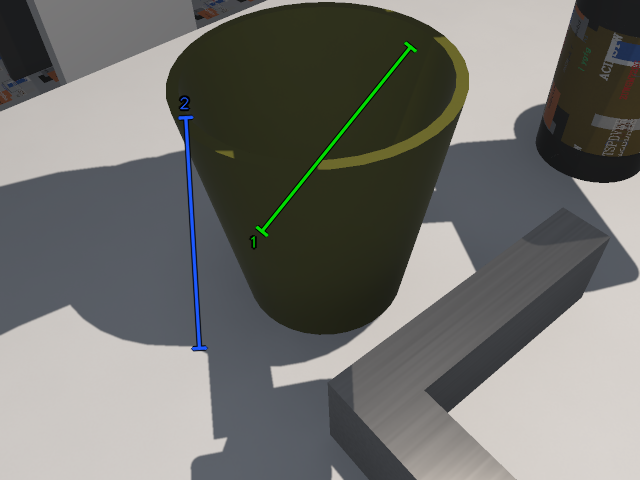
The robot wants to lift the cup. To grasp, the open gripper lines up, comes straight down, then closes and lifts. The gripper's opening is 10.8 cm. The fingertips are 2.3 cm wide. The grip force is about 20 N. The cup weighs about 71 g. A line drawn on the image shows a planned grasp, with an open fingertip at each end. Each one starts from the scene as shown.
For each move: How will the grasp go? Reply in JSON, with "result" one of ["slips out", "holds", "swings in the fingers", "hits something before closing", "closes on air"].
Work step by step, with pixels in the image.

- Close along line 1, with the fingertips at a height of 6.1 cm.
Open fingertips: (261, 231) and (410, 47)
Way in: a finger hits the cup at (242, 163).
Answer: {"result": "hits something before closing"}

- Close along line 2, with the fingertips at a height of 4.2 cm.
Open fingertips: (185, 117) and (199, 348)
Way in: clear.
The fingers overlap it by 4.6 cm from their tips.
They meet a corner or a slope.
That's too steep for friction to hold.
Answer: {"result": "slips out"}
